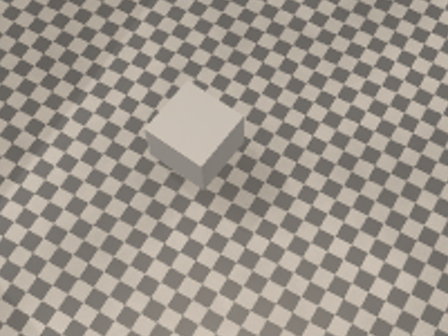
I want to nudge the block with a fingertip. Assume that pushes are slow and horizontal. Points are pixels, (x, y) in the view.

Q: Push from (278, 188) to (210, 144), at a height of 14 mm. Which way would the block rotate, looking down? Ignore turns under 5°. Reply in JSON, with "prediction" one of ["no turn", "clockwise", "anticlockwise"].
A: {"prediction": "no turn"}

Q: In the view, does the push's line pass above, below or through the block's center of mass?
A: Through it
